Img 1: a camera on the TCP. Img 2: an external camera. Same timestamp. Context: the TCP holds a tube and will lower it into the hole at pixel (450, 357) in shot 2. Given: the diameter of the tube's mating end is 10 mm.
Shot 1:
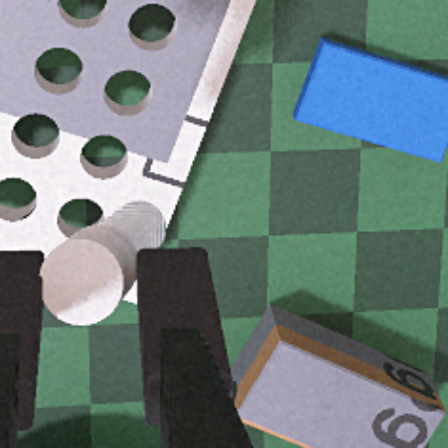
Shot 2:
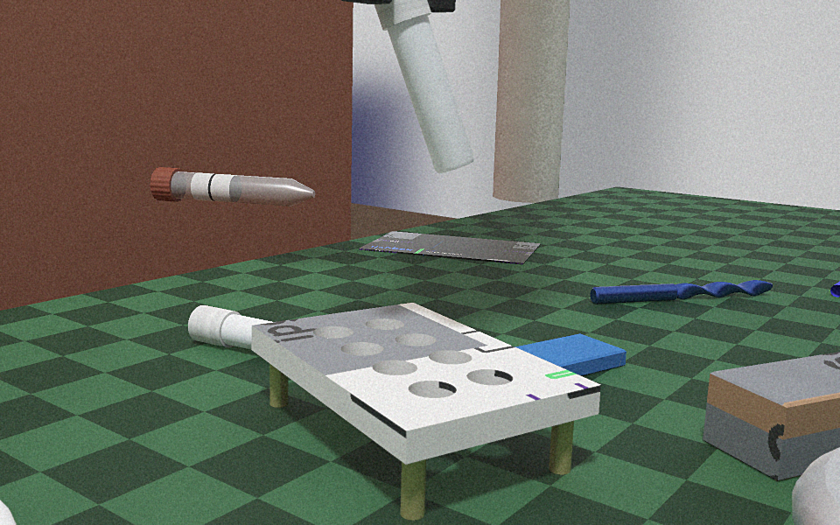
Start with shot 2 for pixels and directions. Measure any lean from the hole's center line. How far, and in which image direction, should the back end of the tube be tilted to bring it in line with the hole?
21° to the right
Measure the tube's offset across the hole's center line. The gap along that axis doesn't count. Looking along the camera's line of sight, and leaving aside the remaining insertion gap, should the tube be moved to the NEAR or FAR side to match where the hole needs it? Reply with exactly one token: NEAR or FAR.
NEAR
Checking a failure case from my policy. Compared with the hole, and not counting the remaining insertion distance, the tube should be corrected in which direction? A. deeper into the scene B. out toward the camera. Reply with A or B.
B
